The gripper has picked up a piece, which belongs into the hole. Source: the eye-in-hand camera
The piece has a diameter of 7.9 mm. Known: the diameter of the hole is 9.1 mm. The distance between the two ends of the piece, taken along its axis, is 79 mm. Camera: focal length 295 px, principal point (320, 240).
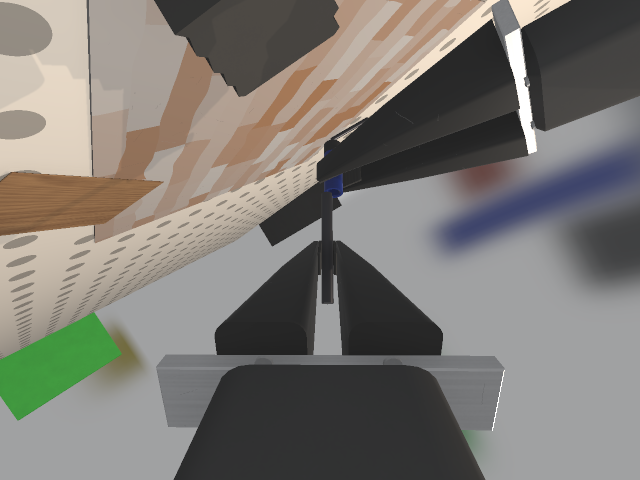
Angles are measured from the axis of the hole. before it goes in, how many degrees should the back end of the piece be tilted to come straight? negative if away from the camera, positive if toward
+2°

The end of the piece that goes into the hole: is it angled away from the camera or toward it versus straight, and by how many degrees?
Toward the camera, 2°

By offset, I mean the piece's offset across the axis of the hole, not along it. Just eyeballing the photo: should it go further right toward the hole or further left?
It should go further right.
